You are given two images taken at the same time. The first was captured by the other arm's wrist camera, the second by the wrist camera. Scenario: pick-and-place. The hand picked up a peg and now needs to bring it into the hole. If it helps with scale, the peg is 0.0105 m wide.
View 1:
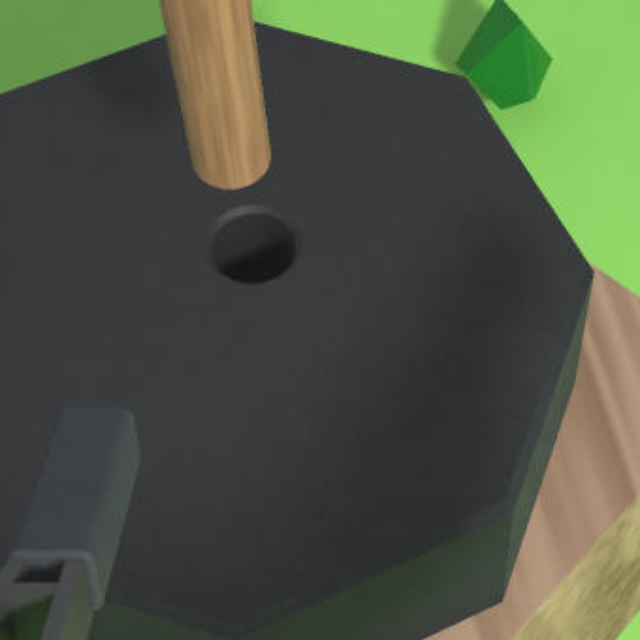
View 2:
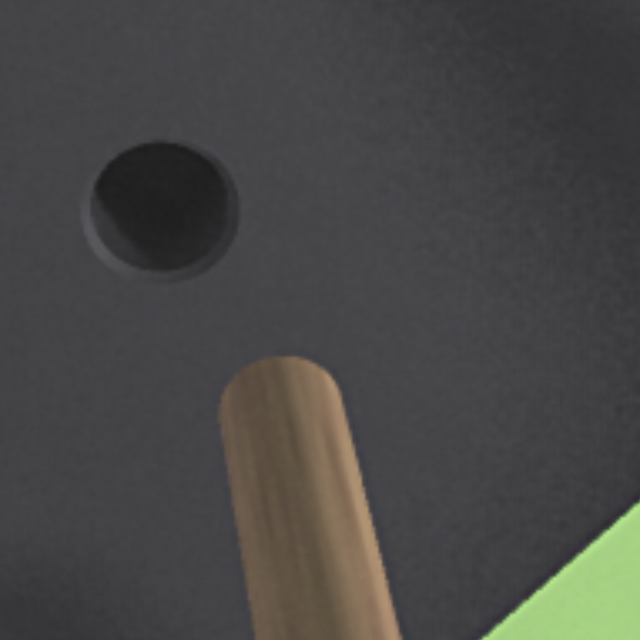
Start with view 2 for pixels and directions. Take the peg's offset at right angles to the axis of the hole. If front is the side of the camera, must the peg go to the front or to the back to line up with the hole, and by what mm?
To the front, 4 mm.
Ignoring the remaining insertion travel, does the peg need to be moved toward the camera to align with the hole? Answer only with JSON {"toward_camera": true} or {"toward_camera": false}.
{"toward_camera": true}
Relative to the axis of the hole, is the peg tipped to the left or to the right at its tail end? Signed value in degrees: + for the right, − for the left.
1
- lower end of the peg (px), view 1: x=231, y=157
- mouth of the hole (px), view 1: x=253, y=244
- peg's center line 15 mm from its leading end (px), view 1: x=219, y=83
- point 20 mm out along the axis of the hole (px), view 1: x=239, y=164
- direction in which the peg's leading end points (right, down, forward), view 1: [-0.03, 0.45, 0.89]
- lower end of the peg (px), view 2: x=280, y=411
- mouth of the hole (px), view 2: x=160, y=212
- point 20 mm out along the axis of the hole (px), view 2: x=171, y=309
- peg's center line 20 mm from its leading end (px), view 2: x=306, y=536
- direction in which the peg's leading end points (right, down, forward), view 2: [-0.13, -0.62, 0.78]
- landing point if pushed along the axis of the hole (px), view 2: x=250, y=240
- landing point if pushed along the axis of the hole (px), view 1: x=255, y=293
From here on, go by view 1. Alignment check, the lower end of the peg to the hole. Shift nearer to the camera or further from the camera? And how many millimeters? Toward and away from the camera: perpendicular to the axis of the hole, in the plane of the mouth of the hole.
further, 9 mm
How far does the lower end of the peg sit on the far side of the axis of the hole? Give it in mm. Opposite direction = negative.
-9
